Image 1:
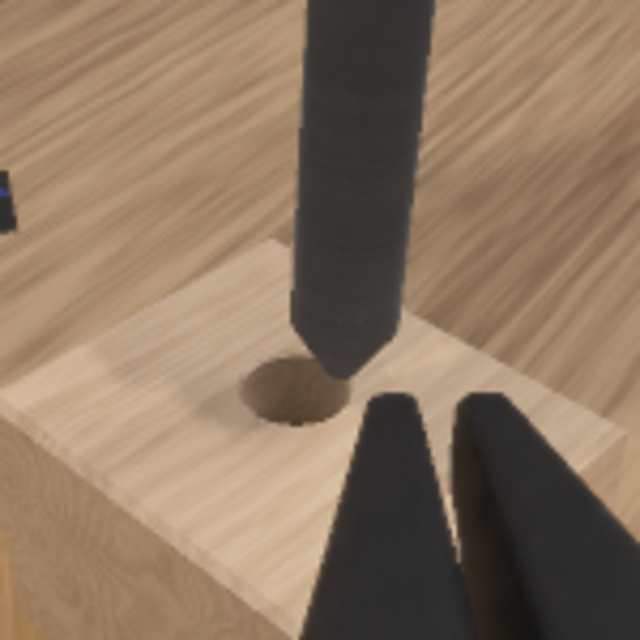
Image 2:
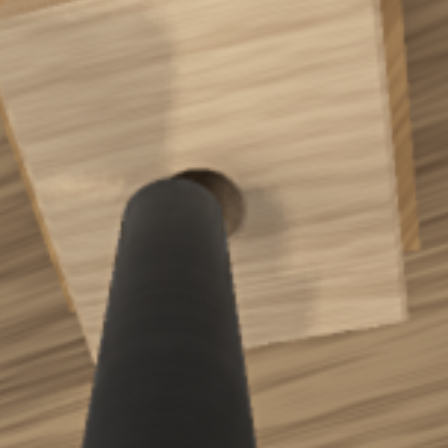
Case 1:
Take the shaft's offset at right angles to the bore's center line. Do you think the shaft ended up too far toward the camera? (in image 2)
Yes
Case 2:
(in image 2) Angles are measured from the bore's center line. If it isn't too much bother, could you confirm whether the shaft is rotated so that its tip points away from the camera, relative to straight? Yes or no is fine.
Yes
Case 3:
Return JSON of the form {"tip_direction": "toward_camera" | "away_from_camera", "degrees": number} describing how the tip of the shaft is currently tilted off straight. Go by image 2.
{"tip_direction": "away_from_camera", "degrees": 3}
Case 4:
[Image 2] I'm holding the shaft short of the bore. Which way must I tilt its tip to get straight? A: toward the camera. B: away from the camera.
A
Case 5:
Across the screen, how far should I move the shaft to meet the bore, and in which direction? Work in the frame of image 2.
4.2 mm to the right
